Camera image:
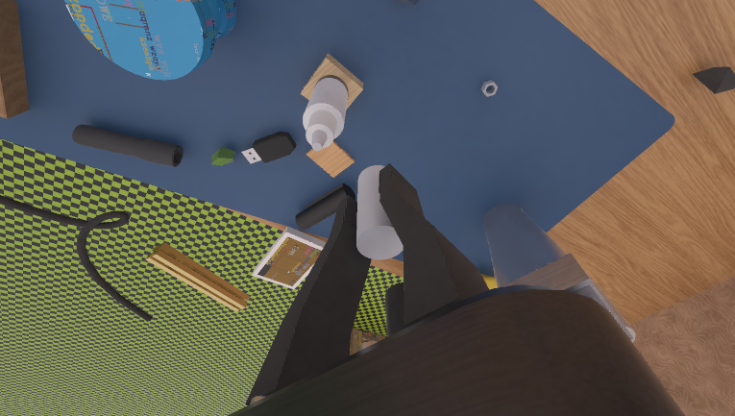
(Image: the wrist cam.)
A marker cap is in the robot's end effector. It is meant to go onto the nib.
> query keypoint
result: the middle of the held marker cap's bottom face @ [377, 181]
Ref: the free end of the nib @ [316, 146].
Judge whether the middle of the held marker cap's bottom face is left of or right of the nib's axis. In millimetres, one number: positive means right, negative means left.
+30.5
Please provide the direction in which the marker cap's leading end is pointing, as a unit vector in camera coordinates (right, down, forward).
[-0.08, -0.59, 0.80]
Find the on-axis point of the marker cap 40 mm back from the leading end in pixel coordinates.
[381, 239]
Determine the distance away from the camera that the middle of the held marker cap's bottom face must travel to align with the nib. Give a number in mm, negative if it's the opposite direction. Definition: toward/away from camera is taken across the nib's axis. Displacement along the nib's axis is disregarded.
-15.9
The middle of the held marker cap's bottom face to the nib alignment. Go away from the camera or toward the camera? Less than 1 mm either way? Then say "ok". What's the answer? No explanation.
toward
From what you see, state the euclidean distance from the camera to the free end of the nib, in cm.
13.9 cm
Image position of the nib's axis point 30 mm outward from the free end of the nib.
[306, 185]
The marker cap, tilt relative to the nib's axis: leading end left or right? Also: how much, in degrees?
0°
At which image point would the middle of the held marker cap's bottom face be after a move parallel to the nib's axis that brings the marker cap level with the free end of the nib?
[377, 180]
